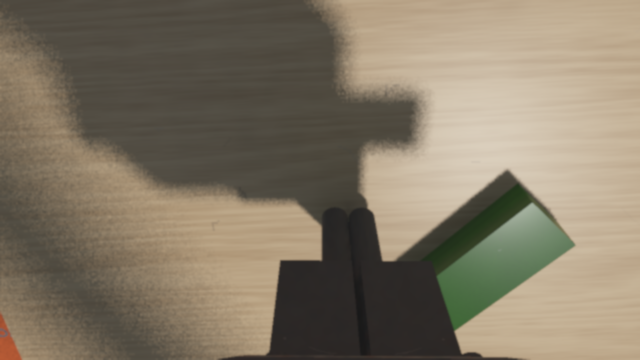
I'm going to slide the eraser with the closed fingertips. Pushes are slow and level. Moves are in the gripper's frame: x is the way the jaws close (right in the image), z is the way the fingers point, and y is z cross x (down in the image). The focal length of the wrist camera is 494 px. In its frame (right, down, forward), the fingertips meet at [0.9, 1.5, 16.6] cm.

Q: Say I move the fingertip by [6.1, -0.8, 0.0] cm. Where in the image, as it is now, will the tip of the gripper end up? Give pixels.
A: [533, 205]

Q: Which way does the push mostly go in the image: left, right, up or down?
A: right

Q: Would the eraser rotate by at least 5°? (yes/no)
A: yes
